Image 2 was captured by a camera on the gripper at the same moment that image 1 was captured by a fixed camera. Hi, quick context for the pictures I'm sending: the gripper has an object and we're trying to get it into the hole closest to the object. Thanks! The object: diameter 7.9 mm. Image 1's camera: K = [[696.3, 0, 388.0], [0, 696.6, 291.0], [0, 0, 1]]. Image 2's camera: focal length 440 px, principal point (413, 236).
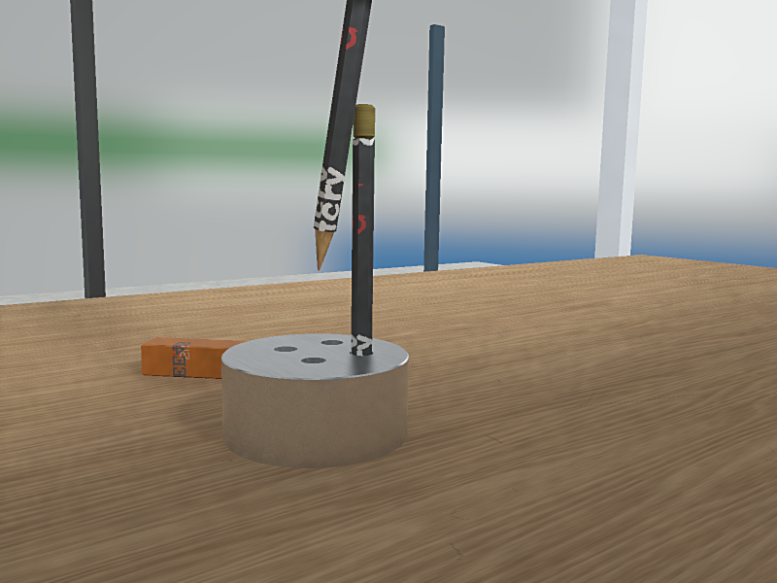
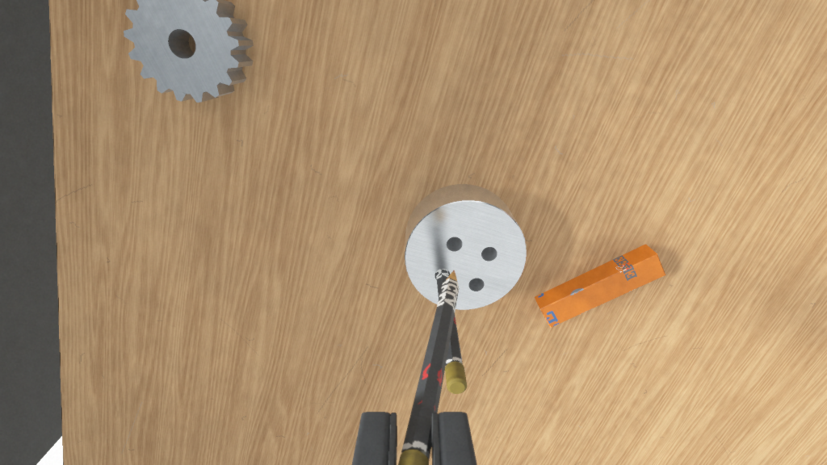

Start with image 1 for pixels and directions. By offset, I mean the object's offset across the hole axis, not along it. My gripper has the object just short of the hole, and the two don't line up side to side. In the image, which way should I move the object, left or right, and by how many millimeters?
Left, 1.8 mm
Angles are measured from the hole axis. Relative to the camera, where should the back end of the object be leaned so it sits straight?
Away from the camera
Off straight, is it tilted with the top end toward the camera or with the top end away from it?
Top toward
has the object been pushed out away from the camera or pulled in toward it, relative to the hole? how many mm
pulled in toward the camera, 2.6 mm
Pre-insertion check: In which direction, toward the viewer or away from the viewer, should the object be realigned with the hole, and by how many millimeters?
Away from the viewer, 2.6 mm
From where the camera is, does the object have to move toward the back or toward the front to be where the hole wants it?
back
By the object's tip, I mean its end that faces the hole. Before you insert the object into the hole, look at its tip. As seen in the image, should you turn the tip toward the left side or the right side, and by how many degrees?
The right side, 8 degrees
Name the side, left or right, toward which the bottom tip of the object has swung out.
left
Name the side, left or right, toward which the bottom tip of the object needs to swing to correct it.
right
